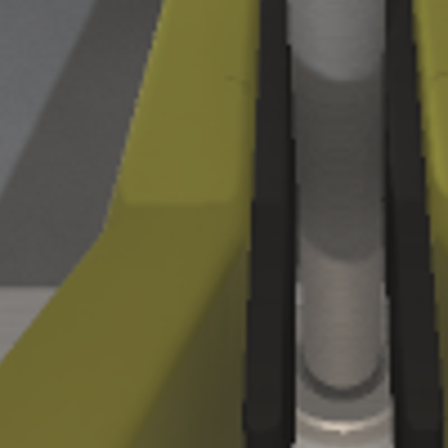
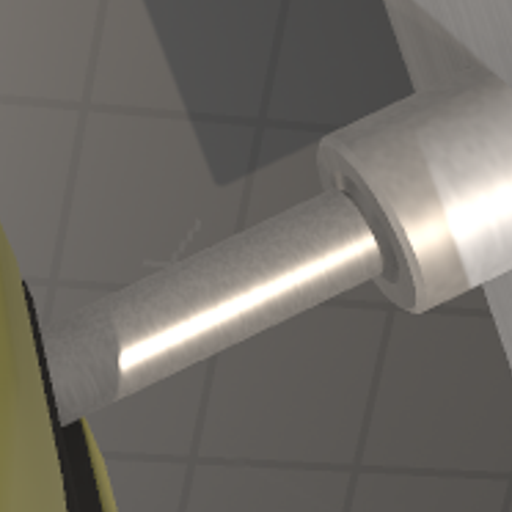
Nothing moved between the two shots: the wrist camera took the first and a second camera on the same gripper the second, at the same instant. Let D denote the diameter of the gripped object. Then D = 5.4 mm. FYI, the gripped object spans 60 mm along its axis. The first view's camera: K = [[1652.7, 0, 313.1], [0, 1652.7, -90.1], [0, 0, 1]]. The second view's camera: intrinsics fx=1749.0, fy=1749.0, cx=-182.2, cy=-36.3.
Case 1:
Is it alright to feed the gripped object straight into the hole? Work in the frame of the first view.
Yes. It's lined up and straight, so push it straight in.
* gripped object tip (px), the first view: [342, 355]
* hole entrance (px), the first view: [342, 356]
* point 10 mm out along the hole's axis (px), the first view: [341, 281]
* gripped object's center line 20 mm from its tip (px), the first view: [339, 194]
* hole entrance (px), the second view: [364, 227]
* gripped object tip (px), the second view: [362, 228]
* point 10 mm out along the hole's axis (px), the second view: [208, 302]
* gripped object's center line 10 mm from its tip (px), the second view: [206, 302]
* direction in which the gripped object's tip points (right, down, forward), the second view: [0.91, -0.42, 0.05]
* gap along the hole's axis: 0.2 mm
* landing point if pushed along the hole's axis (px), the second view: [364, 226]
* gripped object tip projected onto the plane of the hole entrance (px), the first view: [342, 356]
